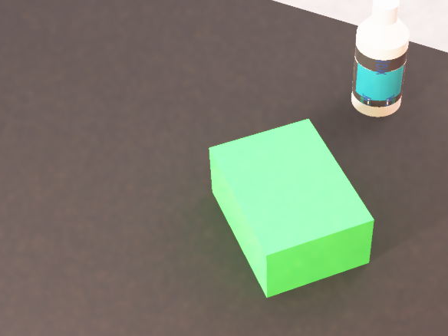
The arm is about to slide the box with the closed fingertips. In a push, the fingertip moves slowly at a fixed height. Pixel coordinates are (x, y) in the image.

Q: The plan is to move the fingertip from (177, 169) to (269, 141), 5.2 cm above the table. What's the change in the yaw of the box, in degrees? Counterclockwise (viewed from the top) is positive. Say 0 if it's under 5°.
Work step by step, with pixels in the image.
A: In the image, it goes mostly right.
The center of mass is at (288, 204). Projected to the push's height, it's at (288, 191).
The push's line passes above the center of mass.
Pushing right, above the center of mass, turns it clockwise.
Answer: -31
